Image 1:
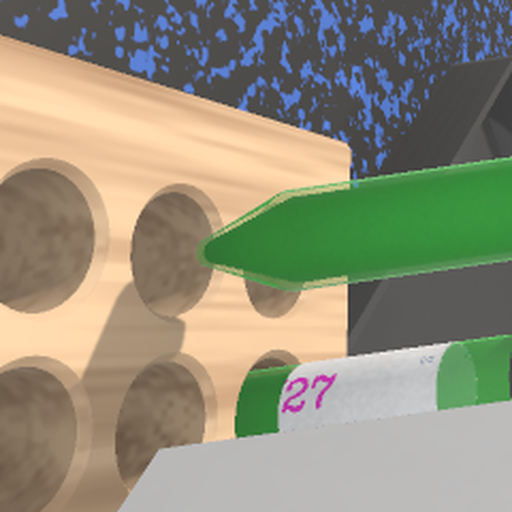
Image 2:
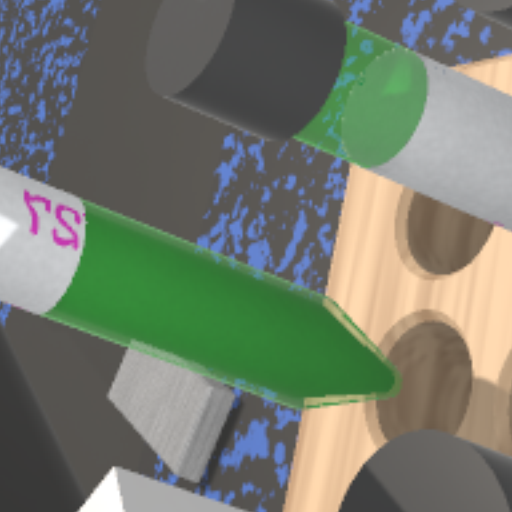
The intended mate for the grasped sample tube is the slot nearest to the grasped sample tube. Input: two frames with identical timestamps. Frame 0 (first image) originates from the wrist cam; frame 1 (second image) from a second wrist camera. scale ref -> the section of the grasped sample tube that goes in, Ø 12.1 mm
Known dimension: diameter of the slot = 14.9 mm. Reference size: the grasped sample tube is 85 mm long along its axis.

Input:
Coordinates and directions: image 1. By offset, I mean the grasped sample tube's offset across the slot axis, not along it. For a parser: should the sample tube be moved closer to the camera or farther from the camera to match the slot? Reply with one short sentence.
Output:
It should be moved farther from the camera.

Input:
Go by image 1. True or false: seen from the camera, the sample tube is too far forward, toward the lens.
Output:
True

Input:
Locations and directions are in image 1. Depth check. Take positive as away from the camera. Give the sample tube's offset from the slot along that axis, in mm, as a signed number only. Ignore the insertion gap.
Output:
-0.9
